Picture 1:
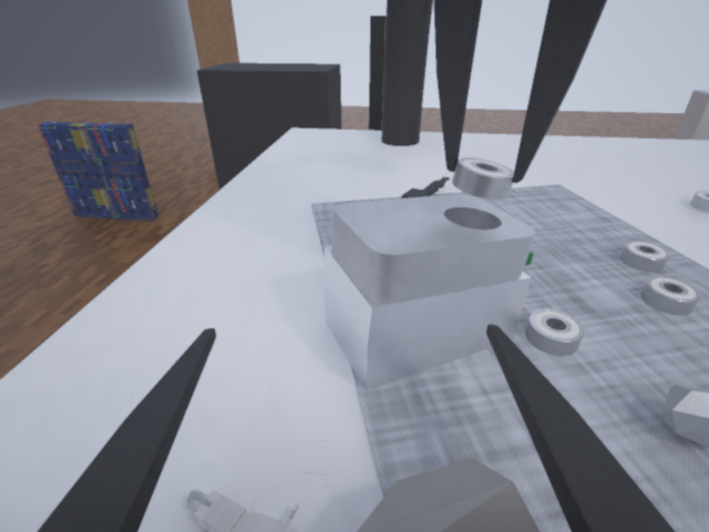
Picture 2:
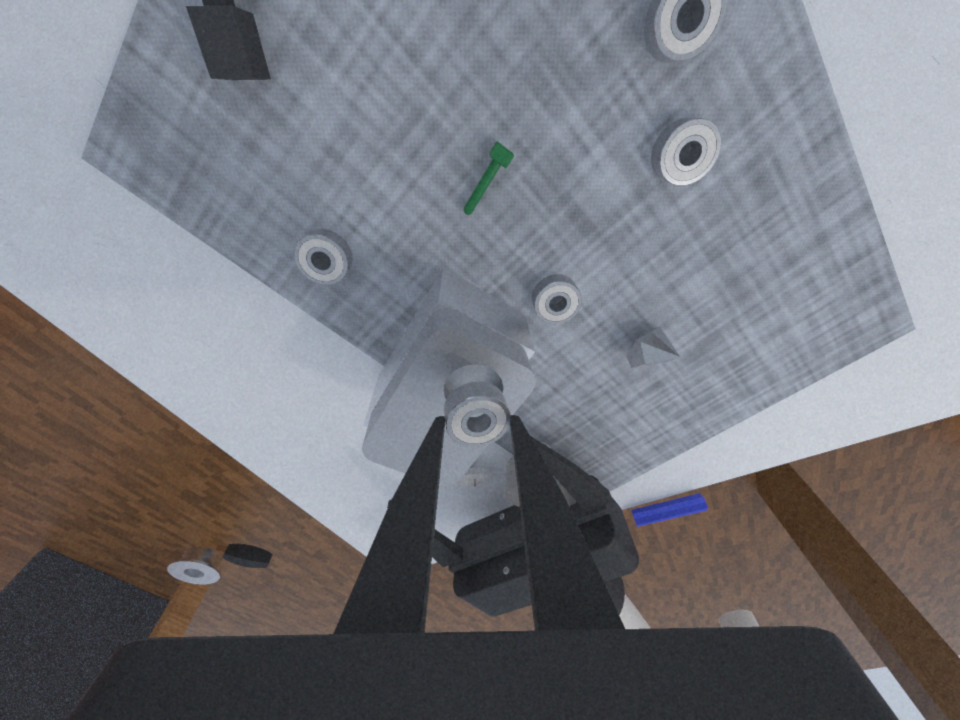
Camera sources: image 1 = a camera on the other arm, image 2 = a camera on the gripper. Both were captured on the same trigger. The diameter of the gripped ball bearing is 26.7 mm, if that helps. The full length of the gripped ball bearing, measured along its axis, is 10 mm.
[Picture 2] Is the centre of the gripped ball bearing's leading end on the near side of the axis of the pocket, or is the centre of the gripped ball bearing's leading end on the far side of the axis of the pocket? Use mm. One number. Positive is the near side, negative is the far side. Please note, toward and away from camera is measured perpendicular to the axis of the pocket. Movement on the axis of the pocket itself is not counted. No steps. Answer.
+1
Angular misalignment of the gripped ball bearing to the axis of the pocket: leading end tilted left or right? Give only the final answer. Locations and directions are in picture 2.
left
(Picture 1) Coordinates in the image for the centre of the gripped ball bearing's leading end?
x=479, y=187
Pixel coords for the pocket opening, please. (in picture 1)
x=472, y=217
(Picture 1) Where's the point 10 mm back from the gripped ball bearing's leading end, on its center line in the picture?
x=486, y=167
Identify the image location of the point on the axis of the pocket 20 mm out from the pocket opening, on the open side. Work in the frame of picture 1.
x=482, y=177
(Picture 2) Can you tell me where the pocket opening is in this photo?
x=473, y=390
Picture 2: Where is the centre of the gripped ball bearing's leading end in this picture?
x=475, y=407
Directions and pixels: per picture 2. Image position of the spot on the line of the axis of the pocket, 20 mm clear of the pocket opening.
x=476, y=418
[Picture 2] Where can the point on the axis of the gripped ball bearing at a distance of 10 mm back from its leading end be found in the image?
x=478, y=422
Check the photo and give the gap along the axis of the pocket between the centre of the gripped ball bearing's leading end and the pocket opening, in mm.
15
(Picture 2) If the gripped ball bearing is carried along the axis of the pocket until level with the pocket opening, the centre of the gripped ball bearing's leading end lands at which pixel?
x=472, y=387
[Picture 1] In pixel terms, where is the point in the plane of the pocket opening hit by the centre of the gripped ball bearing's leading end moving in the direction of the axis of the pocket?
x=472, y=216
